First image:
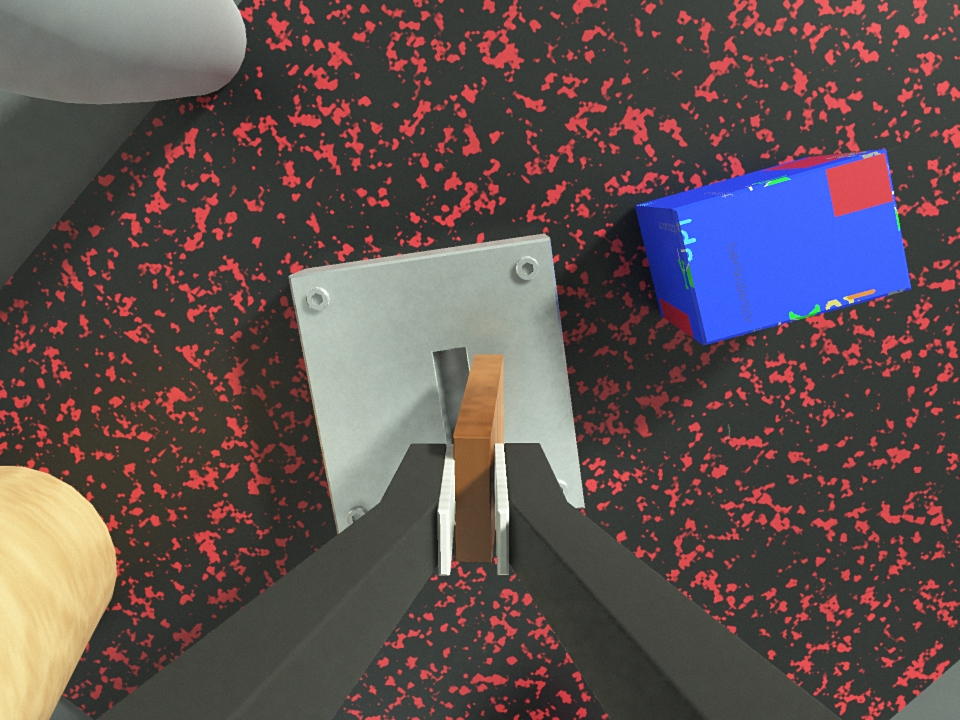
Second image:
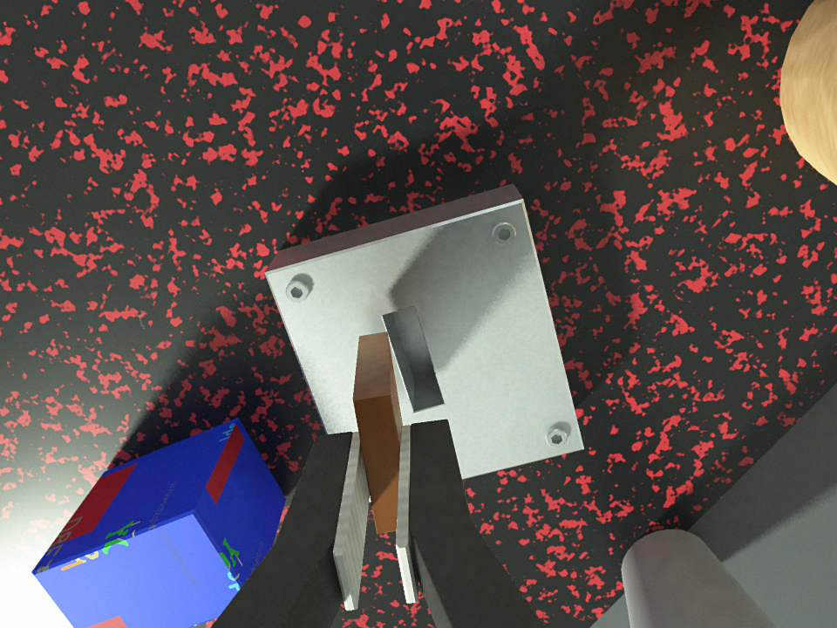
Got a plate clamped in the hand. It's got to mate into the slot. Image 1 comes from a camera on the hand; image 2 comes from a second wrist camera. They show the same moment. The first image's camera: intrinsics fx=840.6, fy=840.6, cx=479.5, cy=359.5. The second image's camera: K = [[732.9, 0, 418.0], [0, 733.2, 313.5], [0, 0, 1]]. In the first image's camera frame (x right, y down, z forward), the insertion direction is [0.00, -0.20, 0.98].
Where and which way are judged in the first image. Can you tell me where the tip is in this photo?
(489, 406)

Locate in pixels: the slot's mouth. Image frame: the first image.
(457, 403)

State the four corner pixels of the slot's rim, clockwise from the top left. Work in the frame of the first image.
(432, 352), (465, 347), (481, 454), (449, 458)

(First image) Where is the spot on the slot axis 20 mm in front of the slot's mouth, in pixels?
(454, 429)

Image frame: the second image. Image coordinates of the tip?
(382, 385)

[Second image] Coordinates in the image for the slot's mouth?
(413, 360)

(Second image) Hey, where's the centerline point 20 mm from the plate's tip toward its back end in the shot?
(382, 419)

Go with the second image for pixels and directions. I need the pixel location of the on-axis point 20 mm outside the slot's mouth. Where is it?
(413, 403)

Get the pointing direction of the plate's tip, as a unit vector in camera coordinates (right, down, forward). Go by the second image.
[-0.05, -0.21, 0.98]

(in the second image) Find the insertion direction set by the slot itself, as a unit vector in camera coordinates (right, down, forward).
[0.00, -0.35, 0.94]

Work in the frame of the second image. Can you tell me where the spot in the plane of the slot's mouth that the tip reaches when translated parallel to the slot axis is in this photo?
(383, 370)

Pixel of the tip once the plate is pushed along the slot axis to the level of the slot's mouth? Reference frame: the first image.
(489, 397)

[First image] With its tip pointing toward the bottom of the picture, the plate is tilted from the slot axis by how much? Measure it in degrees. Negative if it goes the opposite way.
-8

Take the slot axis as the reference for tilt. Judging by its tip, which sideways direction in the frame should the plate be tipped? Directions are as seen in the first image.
Left

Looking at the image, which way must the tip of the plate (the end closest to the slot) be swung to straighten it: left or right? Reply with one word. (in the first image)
left

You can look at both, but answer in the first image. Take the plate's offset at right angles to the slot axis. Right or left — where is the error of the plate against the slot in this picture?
Right

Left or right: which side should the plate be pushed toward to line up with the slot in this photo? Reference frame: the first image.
left

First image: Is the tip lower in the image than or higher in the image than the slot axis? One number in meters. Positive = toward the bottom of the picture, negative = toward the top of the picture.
-0.0014

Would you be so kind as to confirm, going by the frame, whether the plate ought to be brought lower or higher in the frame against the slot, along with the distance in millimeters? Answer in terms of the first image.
Lower, 1.4 mm

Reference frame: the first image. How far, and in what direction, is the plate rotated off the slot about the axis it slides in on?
8 degrees clockwise

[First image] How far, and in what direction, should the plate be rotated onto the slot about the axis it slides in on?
8 degrees counterclockwise

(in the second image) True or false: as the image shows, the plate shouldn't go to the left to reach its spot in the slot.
True

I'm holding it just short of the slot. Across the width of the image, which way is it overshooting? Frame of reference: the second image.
To the left.

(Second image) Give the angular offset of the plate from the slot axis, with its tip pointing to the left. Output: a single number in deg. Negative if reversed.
3
